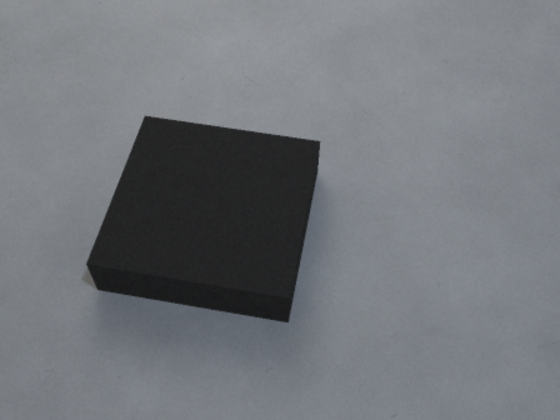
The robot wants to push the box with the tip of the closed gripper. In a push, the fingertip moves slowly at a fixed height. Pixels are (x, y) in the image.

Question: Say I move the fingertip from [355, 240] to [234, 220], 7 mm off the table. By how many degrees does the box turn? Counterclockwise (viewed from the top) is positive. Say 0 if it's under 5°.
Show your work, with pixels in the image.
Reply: In the image, it goes mostly left.
The center of mass is at [212, 213]. Projected to the push's height, it's at [213, 219].
The push's line passes through the center of mass.
Pushing left, through the center of mass, slides it with almost no turn.
Answer: 0
